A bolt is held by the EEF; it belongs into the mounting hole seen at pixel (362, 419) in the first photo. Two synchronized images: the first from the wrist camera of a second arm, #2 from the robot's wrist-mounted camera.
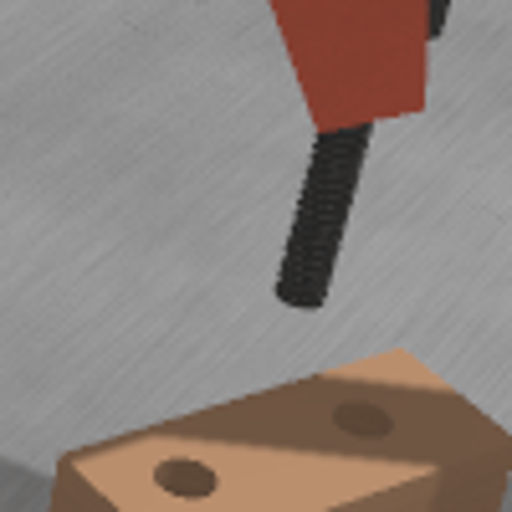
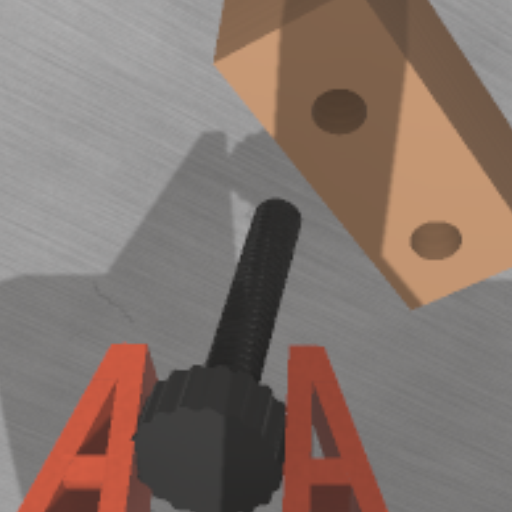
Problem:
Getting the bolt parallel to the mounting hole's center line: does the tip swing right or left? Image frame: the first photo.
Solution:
right
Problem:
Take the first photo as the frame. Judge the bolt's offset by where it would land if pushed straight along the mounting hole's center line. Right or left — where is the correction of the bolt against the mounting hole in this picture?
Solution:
Right
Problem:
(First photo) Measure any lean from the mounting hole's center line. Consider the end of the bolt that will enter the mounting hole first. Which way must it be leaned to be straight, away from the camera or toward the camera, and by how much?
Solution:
Away from the camera, 8°
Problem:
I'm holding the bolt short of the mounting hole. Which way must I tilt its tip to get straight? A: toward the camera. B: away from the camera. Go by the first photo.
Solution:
B
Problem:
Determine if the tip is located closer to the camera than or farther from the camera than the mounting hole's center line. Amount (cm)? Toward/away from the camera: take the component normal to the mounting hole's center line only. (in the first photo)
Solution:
farther, 0.48 cm
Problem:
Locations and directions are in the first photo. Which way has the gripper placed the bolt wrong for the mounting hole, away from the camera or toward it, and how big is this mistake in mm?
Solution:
Away from the camera, 4.8 mm.
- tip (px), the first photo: (298, 298)
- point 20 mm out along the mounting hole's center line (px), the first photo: (399, 268)
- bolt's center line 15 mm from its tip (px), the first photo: (332, 176)
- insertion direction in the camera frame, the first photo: [-0.23, 0.84, 0.50]
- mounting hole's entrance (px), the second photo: (339, 112)
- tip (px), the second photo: (278, 217)
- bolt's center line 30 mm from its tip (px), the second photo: (226, 392)
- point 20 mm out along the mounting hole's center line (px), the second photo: (339, 215)
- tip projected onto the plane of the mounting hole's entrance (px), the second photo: (282, 164)
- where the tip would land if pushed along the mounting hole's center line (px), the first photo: (281, 376)
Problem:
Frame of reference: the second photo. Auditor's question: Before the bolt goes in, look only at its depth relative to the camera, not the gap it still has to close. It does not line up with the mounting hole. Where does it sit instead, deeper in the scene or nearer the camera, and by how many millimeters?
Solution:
Deeper in the scene, 8.6 mm
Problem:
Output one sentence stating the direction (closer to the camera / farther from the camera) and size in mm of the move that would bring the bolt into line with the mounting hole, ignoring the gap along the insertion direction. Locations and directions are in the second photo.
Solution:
Move it 8.6 mm closer to the camera.
